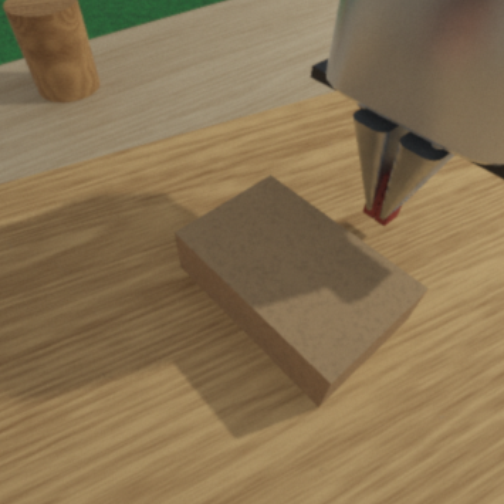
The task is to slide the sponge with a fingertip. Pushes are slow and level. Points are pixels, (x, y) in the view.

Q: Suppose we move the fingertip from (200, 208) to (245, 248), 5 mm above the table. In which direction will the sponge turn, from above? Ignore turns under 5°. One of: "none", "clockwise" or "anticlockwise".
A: none
